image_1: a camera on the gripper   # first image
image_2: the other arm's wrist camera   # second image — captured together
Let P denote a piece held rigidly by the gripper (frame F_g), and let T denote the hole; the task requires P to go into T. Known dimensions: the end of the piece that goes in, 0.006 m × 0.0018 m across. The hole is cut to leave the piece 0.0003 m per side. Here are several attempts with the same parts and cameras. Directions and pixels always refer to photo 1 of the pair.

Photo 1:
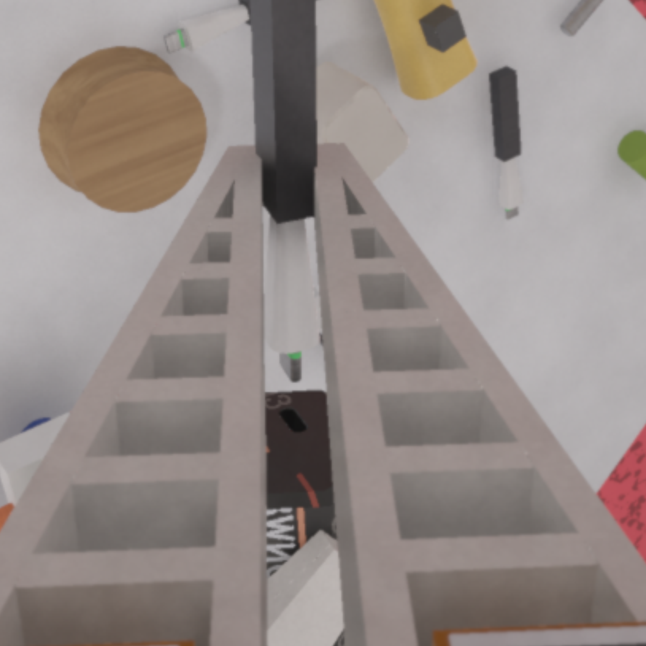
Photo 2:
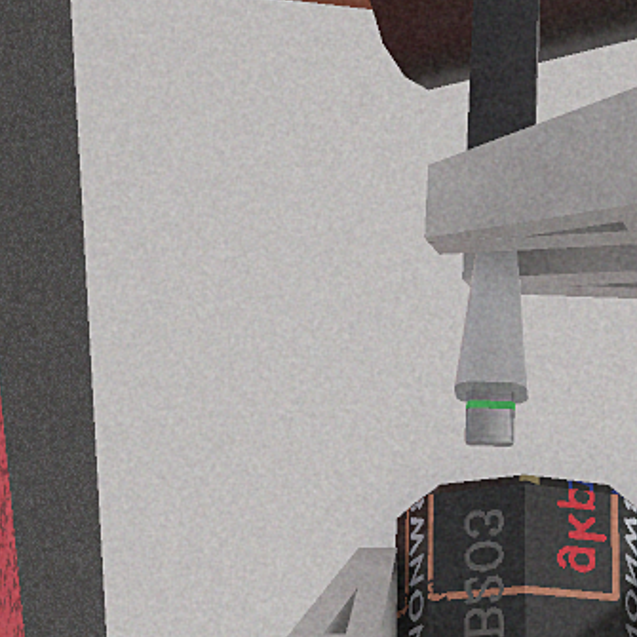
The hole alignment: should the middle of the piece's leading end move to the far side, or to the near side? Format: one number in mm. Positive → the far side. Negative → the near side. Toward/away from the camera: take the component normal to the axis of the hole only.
-0.1
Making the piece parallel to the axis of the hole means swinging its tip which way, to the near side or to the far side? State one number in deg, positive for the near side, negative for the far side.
1.4
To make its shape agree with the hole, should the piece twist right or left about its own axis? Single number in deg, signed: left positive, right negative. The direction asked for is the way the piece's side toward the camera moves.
-2.5
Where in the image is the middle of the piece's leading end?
(290,371)

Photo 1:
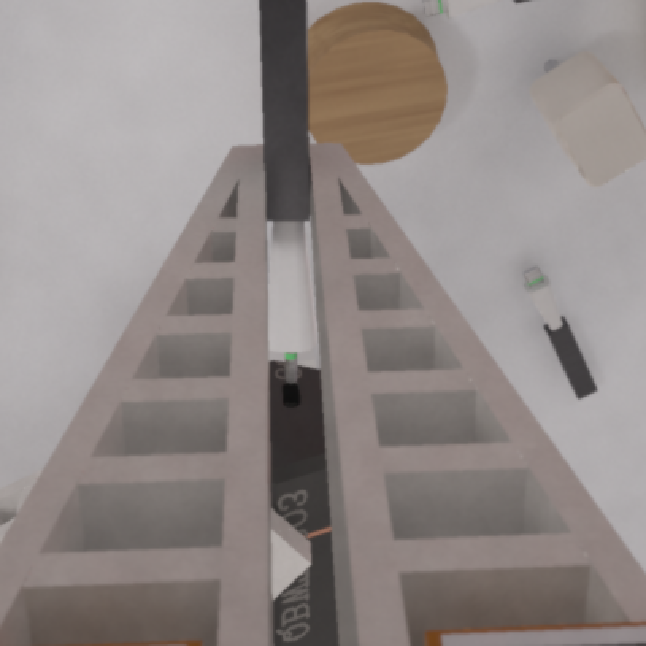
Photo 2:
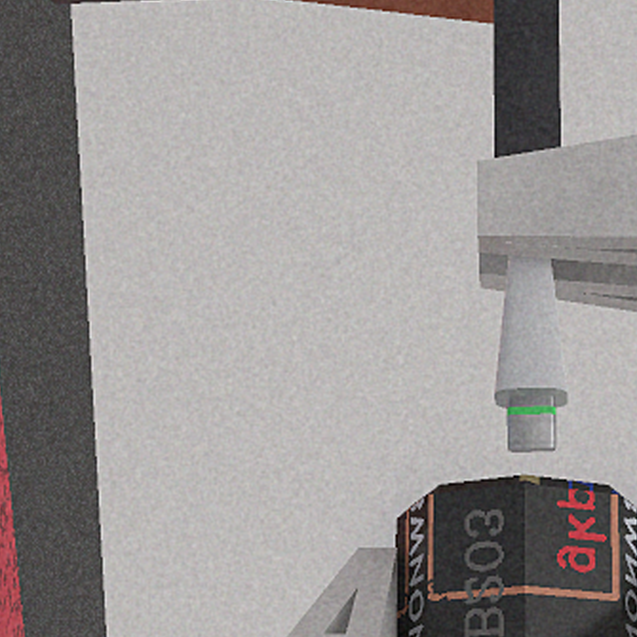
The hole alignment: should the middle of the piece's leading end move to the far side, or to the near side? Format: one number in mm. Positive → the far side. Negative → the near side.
5.2
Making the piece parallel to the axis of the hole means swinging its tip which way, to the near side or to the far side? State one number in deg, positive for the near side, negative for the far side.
-0.5
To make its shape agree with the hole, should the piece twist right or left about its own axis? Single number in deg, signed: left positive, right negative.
-2.6
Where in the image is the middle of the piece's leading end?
(291,371)

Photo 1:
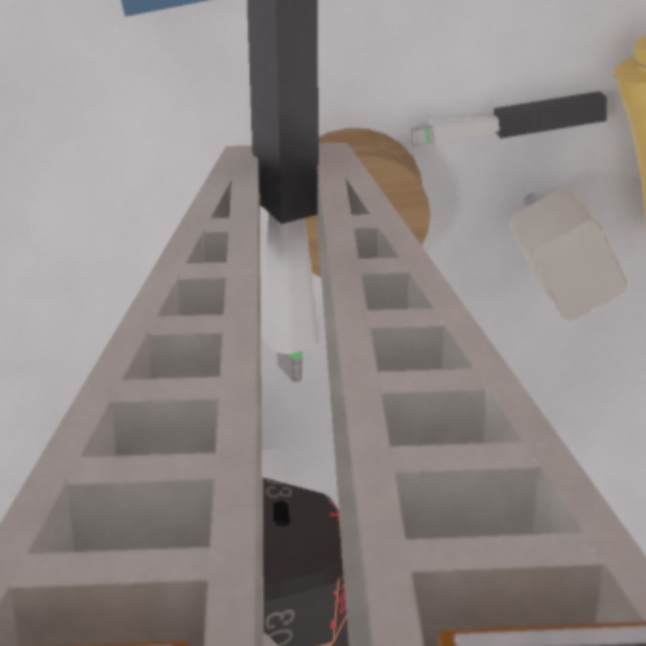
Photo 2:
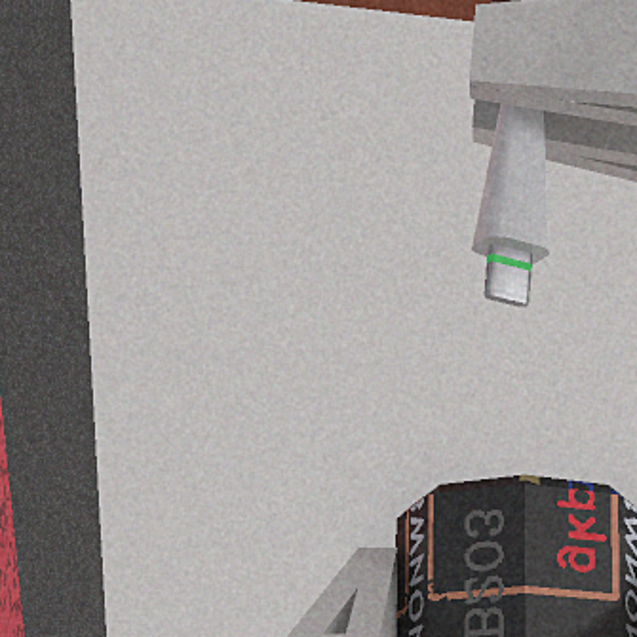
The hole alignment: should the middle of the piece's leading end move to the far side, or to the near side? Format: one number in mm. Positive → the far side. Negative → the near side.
2.1
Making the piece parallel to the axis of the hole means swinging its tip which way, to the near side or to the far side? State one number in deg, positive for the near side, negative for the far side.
4.6
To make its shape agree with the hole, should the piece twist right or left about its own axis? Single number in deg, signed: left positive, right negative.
26.6
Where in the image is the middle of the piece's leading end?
(289,371)

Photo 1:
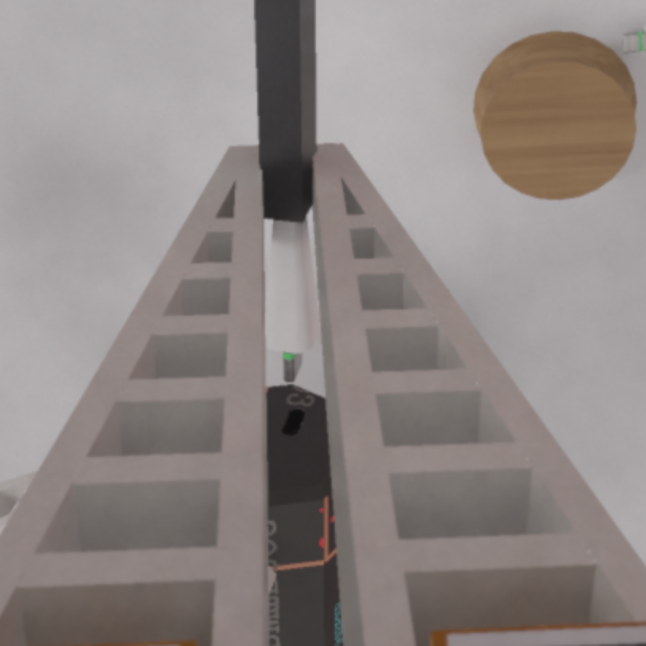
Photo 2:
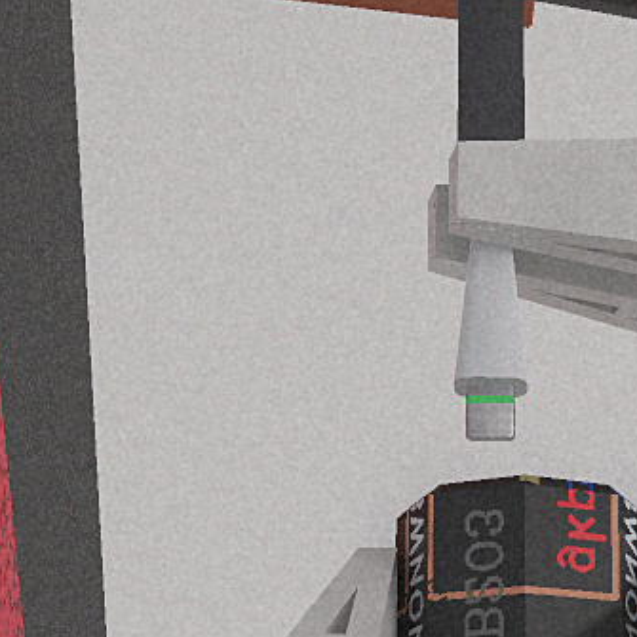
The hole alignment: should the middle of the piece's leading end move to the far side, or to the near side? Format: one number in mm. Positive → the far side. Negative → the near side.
0.2
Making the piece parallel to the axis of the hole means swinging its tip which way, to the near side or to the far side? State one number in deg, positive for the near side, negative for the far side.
0.0
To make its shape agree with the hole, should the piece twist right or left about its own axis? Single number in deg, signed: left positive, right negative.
0.0
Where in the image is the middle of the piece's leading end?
(293,371)
